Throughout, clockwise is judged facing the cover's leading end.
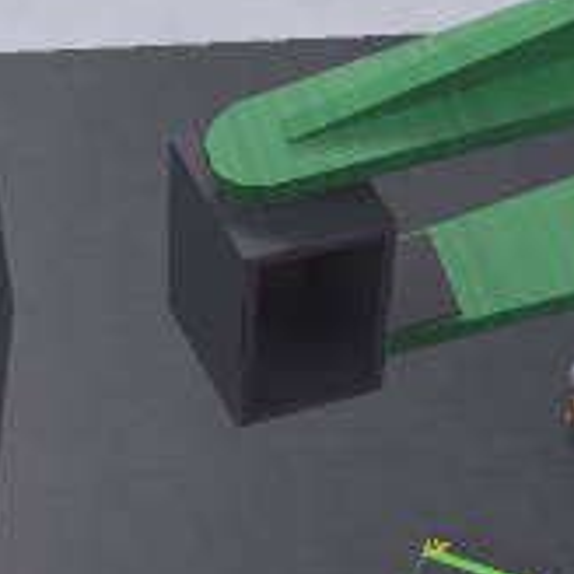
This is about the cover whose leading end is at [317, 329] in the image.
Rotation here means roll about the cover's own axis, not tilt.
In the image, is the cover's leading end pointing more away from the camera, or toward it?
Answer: Toward
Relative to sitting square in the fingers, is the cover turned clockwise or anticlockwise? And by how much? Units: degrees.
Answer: Clockwise, 13°
